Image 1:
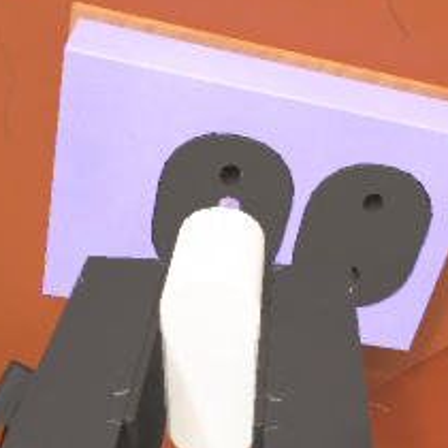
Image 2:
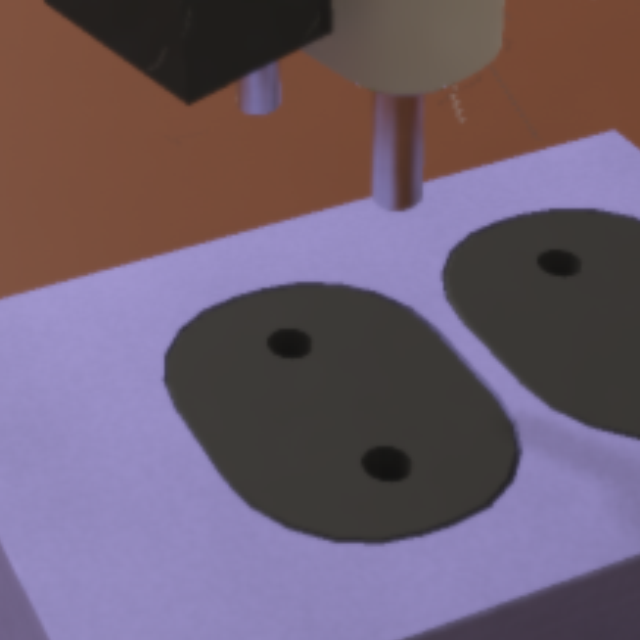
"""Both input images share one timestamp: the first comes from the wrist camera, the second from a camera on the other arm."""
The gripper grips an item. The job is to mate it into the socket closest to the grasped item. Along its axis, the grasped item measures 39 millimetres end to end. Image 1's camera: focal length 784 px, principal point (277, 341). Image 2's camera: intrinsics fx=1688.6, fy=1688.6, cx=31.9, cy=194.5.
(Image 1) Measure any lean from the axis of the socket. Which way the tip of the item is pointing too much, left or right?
It points too much to the right.
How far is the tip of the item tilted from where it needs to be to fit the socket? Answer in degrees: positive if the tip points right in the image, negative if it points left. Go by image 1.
+6.0°
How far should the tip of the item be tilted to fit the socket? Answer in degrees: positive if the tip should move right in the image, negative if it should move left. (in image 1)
-6.0°
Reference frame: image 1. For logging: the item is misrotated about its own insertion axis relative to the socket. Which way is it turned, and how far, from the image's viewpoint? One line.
counterclockwise 11.6 degrees
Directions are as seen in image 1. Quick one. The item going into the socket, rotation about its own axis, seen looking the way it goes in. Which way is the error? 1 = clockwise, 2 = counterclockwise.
2
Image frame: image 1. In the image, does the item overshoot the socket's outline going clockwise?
No.
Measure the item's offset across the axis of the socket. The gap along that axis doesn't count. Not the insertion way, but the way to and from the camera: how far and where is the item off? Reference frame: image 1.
4.9 mm too close to the camera
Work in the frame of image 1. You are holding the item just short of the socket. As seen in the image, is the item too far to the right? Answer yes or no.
Yes
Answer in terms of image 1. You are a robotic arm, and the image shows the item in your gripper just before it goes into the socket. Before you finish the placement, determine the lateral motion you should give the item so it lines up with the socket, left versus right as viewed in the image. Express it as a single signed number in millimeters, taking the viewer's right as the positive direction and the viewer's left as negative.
-0.9 mm
